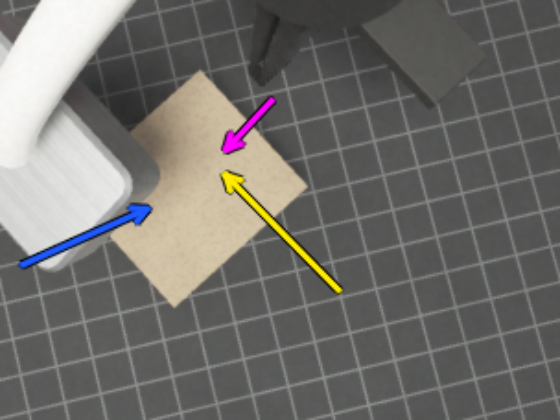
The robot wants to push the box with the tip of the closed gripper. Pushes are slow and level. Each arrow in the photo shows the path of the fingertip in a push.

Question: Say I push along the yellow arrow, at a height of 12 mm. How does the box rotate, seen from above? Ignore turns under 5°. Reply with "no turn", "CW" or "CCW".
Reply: CCW
